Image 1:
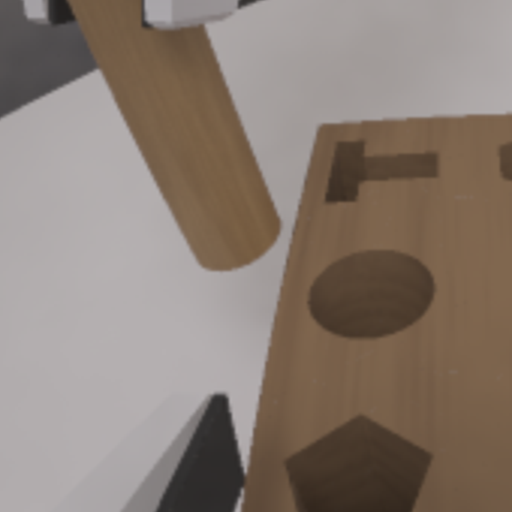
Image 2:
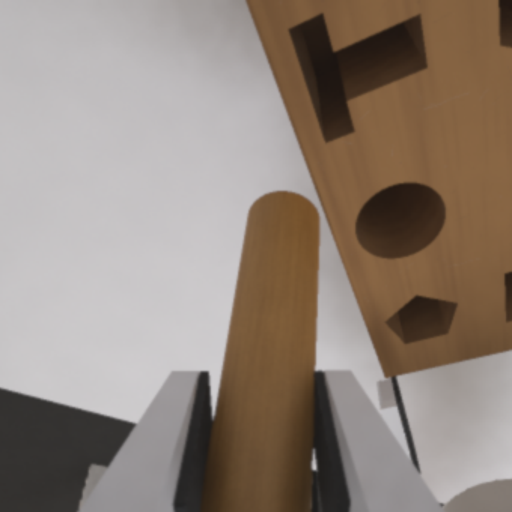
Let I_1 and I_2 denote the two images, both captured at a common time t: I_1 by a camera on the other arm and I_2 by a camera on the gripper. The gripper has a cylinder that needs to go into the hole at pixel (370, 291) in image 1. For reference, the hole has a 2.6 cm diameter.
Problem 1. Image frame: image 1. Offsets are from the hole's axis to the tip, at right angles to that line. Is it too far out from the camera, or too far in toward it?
Too far out from the camera, 23.9 mm.

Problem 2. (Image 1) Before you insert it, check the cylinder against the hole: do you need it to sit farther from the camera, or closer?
Closer

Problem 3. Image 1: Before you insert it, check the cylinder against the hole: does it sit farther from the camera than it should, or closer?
Farther

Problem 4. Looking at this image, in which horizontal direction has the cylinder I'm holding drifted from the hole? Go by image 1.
To the left.

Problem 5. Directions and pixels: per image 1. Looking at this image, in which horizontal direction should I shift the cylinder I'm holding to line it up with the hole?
To the right.

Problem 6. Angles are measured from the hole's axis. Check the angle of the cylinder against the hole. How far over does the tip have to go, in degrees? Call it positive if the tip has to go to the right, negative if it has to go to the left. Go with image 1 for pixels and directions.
-6°
